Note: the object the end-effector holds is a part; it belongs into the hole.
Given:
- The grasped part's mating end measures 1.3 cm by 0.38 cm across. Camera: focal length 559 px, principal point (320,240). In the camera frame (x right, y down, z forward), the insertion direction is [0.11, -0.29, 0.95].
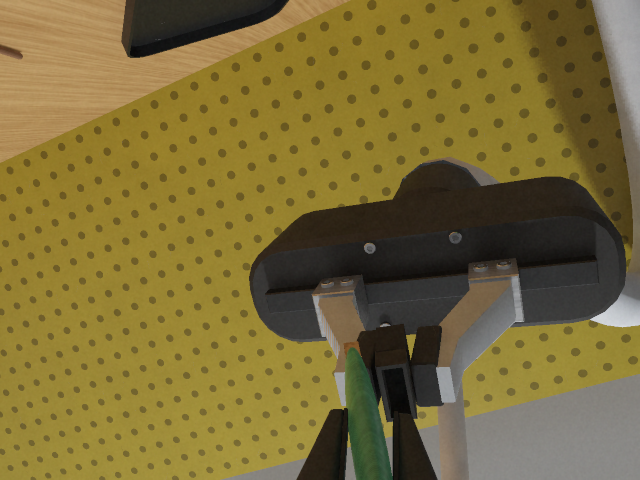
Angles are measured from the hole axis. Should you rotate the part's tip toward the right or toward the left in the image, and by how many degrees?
Toward the right, 8°

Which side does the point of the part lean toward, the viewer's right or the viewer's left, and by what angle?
The viewer's left, 8°

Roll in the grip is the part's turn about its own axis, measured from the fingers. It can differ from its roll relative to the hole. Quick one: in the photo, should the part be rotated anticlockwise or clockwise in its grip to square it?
It should be rotated clockwise in its grip.

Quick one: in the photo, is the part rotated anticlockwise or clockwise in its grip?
It's rotated anticlockwise in its grip.

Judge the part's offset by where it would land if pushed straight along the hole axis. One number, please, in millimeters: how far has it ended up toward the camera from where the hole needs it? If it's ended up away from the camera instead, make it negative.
+8.6 mm

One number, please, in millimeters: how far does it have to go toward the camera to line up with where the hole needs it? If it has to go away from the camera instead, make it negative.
-8.6 mm

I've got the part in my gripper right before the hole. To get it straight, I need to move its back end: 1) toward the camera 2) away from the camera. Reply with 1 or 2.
2

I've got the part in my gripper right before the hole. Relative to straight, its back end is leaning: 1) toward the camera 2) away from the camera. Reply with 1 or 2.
1

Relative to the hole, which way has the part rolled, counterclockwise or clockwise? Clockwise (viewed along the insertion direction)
Clockwise
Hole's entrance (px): (396,393)
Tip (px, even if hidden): (353,363)
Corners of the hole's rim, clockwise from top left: (381,370), (402,367), (411,415), (391,418)
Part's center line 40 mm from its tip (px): (370,459)
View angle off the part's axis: 28 degrees
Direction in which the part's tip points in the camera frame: [-0.03, -0.26, 0.96]

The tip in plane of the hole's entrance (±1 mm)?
Yes
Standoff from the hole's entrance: 0.5 mm
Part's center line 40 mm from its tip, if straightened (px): (343,464)
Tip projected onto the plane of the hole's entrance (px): (353,362)
